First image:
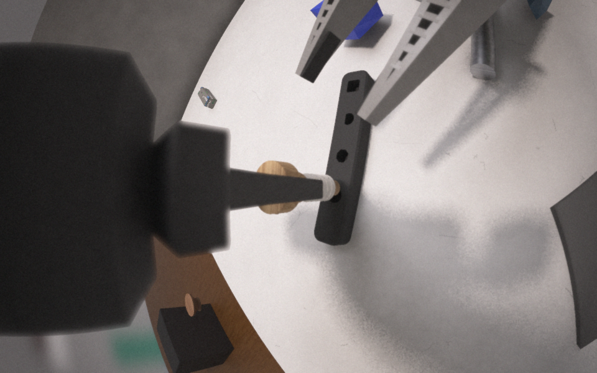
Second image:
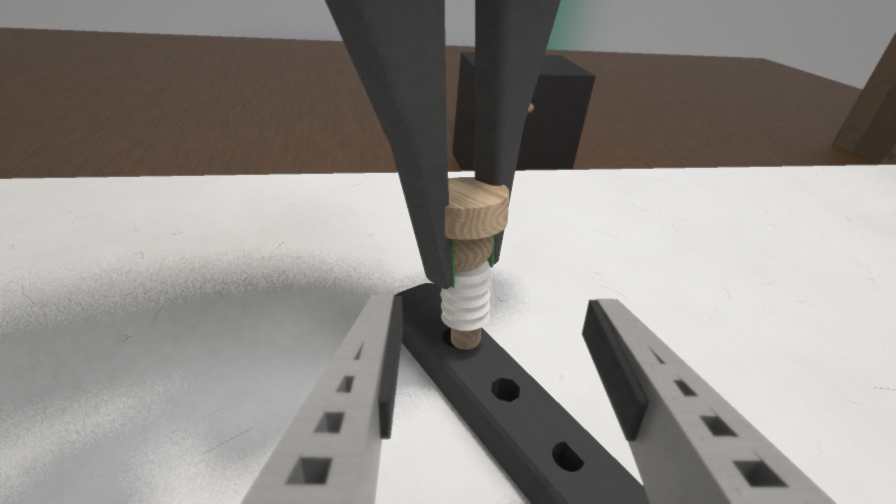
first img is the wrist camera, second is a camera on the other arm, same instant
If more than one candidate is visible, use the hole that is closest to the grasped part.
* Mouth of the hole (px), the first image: (334, 195)
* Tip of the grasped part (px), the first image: (333, 187)
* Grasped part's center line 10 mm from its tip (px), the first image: (325, 187)
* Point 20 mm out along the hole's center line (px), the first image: (317, 191)
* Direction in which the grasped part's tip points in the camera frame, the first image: [0.67, 0.00, 0.74]
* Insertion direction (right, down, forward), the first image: [0.66, 0.15, 0.73]
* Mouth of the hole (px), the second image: (456, 337)
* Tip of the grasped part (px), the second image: (465, 340)
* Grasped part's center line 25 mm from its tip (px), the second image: (465, 280)
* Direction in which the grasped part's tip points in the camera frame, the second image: [0.02, 0.88, 0.47]
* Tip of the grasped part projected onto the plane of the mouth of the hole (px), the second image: (465, 344)
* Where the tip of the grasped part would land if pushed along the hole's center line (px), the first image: (335, 188)
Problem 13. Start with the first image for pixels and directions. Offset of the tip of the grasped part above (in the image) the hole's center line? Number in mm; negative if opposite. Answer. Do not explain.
4.7
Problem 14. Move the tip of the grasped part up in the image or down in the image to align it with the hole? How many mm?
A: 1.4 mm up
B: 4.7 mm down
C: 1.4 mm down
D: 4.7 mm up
B
